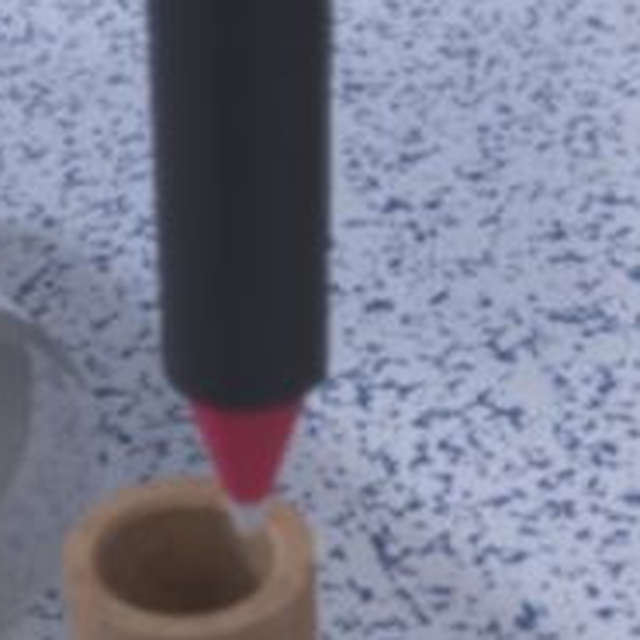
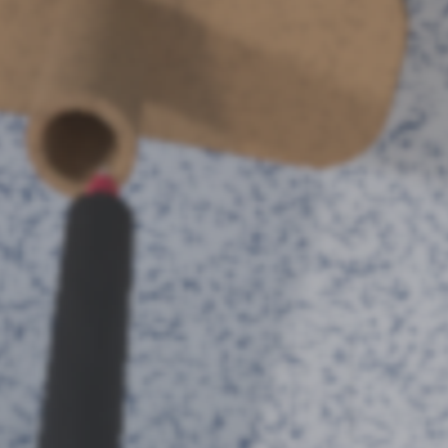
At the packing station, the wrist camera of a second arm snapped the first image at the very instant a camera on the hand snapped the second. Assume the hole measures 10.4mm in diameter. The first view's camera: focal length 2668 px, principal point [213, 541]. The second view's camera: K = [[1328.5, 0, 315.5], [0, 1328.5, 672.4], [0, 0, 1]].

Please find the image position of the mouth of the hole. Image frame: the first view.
[187, 553]

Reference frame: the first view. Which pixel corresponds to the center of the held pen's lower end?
[248, 531]

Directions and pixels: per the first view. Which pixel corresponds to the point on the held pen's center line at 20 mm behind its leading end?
[243, 249]

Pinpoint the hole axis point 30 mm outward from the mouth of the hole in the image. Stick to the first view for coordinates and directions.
[151, 107]

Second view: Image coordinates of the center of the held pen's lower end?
[105, 170]

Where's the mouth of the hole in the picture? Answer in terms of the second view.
[81, 148]

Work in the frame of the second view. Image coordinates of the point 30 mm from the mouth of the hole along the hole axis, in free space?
[58, 266]

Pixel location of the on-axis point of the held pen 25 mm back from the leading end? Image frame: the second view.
[95, 278]

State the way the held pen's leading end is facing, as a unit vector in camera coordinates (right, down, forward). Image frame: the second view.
[-0.05, -0.77, 0.64]

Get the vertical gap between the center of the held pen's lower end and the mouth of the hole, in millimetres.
2.3

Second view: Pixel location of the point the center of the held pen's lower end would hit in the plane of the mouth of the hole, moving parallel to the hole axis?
[107, 162]

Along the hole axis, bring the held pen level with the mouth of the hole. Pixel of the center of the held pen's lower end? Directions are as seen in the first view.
[250, 561]

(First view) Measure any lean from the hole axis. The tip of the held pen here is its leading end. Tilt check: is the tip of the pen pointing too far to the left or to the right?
left

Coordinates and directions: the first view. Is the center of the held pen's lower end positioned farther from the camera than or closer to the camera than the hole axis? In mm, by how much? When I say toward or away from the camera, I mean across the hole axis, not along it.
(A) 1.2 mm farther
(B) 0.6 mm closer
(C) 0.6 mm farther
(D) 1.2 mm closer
D

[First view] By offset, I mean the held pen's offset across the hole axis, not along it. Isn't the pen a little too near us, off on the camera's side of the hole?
Yes

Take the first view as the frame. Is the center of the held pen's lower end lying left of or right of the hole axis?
Right

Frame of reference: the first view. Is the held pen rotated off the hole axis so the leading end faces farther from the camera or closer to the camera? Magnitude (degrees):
3° farther

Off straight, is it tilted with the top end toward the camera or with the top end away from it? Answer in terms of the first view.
Top toward

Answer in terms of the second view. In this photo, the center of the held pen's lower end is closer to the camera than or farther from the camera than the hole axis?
Farther

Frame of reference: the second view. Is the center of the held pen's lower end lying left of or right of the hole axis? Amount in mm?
3.7 mm right

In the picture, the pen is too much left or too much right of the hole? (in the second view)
Too much right

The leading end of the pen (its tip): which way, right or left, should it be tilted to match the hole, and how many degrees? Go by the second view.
Right, 2°

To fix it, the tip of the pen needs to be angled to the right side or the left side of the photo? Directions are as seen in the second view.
It needs to be angled to the right side.
